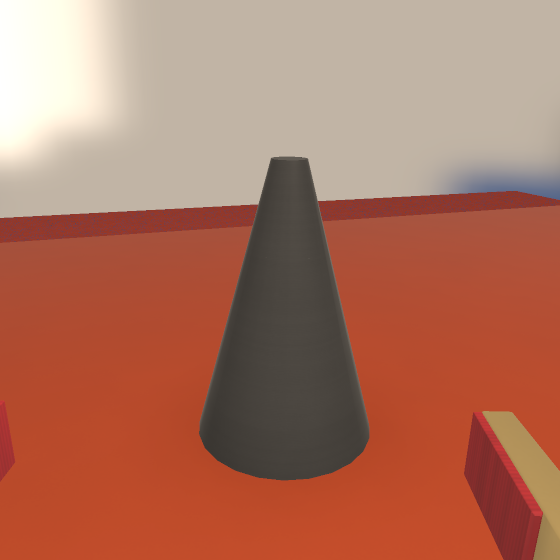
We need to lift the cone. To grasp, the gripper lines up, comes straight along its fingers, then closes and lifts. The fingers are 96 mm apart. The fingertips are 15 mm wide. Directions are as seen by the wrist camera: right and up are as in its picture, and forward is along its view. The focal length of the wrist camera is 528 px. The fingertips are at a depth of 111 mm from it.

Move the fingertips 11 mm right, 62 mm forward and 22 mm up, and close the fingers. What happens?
The fingers miss it, and close on air.

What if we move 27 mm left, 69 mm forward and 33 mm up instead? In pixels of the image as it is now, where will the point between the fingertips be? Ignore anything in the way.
[173, 280]

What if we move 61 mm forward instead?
[252, 381]

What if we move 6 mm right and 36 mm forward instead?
[270, 398]

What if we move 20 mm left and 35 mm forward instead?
[176, 398]

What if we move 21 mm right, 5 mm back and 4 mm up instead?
[339, 424]

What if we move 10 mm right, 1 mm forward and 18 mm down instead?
[287, 518]

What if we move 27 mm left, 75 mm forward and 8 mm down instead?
[176, 396]
